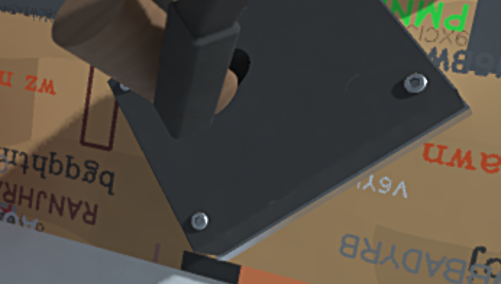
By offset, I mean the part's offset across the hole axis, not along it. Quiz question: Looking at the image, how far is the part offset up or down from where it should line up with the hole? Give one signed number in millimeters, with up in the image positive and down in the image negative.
-14.3 mm

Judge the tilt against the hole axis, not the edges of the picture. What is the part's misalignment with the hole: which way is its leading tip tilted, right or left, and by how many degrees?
Left, 2.4 degrees

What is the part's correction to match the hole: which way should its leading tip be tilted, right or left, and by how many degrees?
Right, 2.4 degrees

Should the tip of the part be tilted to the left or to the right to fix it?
The tip should be tilted to the right.

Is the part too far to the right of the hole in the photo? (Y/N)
Y

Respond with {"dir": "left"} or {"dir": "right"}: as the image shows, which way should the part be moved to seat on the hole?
{"dir": "left"}

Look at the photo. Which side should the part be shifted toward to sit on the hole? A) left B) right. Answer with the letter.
A
